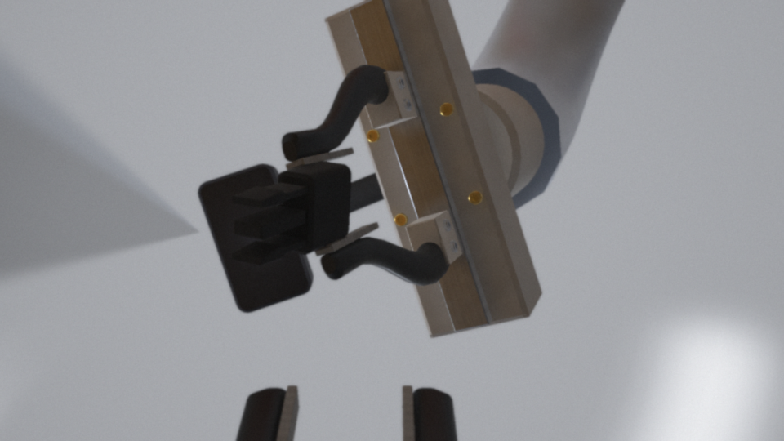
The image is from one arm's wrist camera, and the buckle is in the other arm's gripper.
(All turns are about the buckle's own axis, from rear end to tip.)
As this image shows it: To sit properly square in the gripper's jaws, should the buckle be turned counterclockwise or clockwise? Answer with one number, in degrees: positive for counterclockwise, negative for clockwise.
24

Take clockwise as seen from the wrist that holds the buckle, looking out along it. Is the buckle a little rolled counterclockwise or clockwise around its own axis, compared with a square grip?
counterclockwise

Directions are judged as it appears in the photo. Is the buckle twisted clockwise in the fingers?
yes

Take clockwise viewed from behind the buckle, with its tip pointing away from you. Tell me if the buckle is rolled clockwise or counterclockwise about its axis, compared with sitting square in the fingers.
counterclockwise
